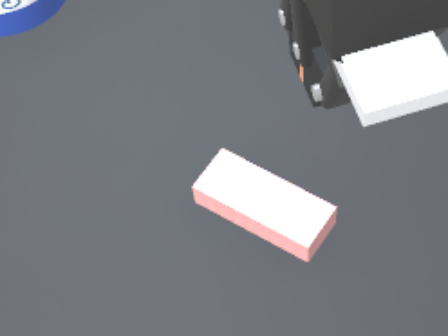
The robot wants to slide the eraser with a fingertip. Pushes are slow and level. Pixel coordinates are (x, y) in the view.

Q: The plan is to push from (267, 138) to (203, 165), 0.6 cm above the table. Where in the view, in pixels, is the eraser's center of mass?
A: (264, 204)

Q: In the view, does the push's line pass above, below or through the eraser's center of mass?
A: Above it

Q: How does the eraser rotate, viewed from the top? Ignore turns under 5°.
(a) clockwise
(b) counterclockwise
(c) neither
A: b
